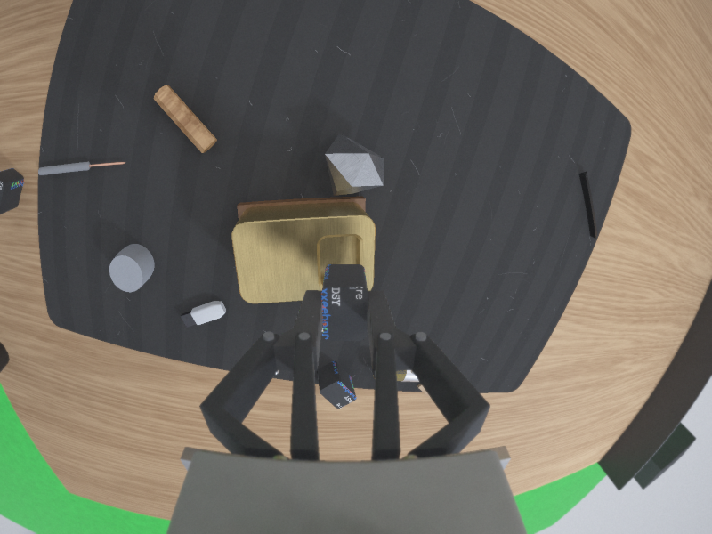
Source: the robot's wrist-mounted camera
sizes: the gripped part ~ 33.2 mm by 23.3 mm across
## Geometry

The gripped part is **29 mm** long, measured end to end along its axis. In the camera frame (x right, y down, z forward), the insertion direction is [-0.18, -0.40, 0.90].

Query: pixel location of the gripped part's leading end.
[344, 289]
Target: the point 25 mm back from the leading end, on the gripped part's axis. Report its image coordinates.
[344, 311]
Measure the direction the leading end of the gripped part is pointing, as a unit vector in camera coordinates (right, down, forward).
[-0.03, -0.40, 0.92]
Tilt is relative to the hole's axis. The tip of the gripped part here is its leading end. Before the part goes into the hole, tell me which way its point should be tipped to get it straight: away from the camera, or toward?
Toward
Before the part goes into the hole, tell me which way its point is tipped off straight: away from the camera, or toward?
Away
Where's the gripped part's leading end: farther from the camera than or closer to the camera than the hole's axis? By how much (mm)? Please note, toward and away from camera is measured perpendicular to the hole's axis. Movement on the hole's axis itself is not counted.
Farther, 6.9 mm
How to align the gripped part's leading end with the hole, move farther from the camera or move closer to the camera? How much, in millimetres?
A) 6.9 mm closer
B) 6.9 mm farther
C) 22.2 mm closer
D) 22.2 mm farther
A
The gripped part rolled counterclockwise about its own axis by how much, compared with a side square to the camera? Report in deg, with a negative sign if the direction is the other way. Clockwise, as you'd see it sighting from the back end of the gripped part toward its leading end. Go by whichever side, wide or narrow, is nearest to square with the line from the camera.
0
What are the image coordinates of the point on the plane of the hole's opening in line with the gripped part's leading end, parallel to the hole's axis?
[339, 274]
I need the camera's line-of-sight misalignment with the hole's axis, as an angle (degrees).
24 deg
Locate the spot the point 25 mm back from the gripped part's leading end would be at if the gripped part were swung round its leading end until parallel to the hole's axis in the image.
[352, 311]
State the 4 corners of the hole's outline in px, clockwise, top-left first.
[319, 238], [360, 236], [360, 287], [321, 290]
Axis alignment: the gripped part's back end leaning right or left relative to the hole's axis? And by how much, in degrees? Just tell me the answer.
Left, 8 deg
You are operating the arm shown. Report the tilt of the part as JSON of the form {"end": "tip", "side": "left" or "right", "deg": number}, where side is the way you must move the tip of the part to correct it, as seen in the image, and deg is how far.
{"end": "tip", "side": "left", "deg": 8}
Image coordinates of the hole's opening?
[340, 263]
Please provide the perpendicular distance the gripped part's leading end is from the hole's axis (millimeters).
7.4 mm
